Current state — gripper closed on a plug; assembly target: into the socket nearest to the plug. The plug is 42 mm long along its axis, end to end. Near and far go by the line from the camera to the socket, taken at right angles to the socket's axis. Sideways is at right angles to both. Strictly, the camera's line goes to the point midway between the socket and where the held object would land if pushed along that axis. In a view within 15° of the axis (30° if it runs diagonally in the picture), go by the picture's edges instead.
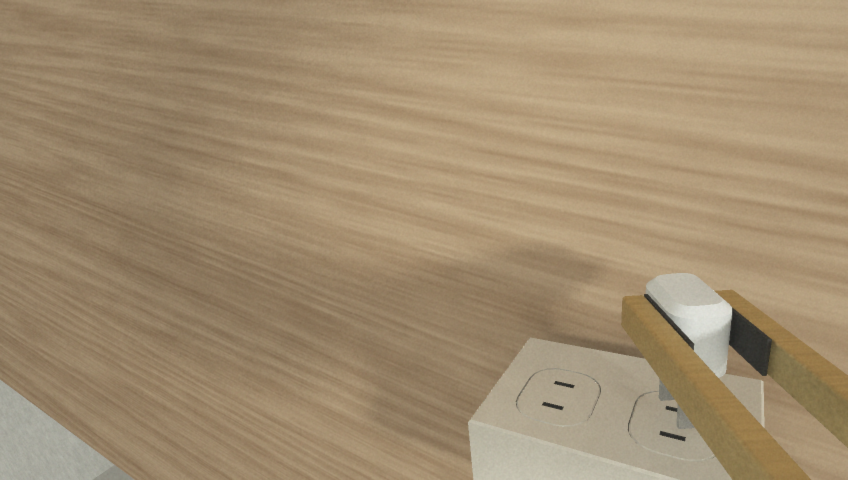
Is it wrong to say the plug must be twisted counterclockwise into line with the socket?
Yes

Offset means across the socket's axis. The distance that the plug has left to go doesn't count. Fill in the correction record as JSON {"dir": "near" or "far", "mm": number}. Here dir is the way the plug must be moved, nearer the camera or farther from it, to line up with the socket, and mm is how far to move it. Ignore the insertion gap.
{"dir": "near", "mm": 2}

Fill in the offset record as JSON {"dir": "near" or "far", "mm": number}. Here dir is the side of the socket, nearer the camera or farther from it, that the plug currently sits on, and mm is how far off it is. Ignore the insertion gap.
{"dir": "far", "mm": 2}

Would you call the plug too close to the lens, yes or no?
No

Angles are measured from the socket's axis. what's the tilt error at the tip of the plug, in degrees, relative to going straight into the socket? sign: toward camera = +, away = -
-1.5°

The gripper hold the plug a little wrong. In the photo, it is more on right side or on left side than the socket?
Right side
